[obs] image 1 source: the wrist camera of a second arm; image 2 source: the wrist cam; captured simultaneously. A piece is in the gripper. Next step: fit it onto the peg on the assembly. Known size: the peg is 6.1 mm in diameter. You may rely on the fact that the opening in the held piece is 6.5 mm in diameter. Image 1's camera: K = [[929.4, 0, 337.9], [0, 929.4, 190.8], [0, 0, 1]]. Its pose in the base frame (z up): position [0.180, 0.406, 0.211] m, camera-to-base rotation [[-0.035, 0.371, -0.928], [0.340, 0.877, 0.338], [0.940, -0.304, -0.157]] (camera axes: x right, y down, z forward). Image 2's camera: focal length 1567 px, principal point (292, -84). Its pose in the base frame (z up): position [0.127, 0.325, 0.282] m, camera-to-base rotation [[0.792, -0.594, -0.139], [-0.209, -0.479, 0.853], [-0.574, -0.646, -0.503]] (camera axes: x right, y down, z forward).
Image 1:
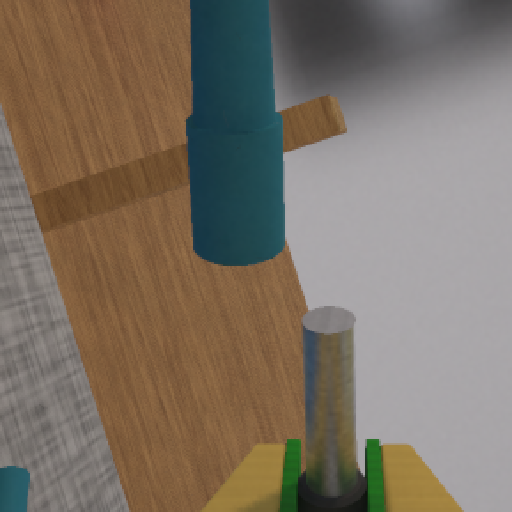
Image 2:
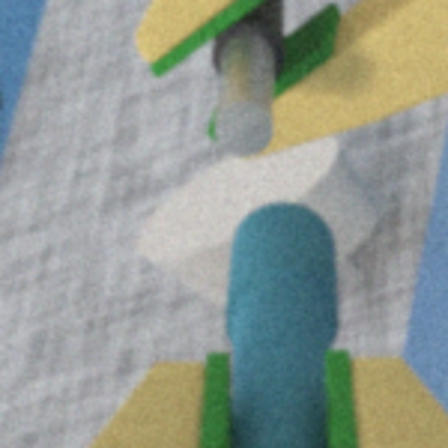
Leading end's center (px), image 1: (239, 247)
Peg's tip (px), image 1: (328, 319)
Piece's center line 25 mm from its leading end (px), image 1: (230, 27)
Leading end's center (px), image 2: (283, 248)
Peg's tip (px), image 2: (244, 129)
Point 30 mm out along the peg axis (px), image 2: (236, 260)
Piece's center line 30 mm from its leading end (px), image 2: (280, 410)
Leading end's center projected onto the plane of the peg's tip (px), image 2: (283, 215)
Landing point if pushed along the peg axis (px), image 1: (243, 307)

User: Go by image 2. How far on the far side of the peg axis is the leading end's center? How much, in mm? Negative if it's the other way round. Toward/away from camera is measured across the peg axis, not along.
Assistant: +10

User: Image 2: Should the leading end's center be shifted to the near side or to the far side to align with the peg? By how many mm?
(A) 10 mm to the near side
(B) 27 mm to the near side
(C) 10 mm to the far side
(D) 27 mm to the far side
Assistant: A
